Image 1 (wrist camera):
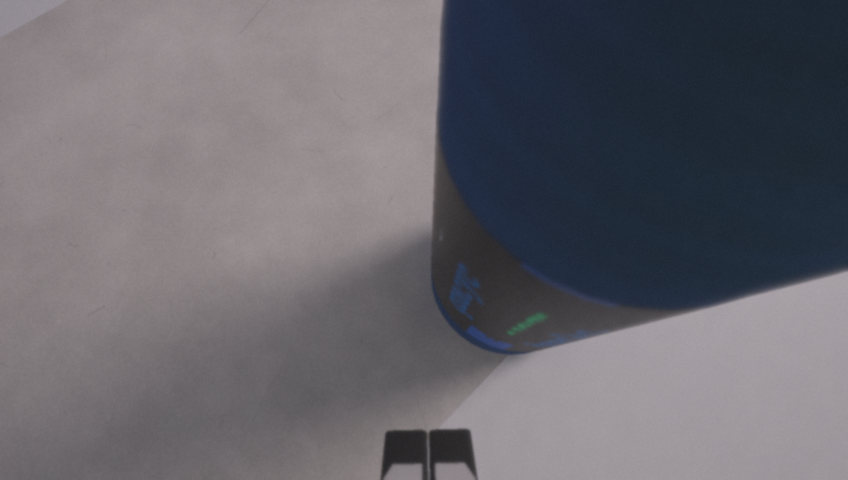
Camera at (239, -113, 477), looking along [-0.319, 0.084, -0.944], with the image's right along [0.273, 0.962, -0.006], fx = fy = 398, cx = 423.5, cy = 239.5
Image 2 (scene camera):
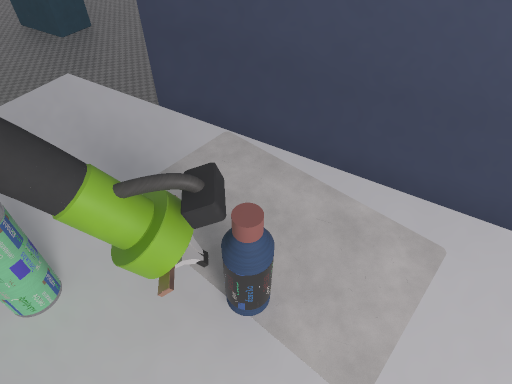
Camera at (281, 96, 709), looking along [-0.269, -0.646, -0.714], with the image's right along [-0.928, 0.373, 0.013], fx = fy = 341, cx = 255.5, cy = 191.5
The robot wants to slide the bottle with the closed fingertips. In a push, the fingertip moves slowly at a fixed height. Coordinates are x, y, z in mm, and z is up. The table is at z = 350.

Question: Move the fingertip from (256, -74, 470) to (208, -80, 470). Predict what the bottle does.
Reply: It starts to tip over.
